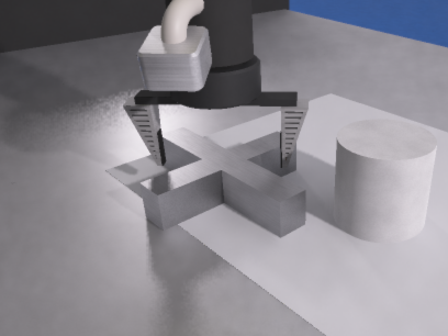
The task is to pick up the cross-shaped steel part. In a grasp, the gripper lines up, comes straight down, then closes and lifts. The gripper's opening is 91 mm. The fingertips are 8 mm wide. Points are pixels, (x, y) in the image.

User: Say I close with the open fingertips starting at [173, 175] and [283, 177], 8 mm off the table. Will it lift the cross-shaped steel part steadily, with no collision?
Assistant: Yes.
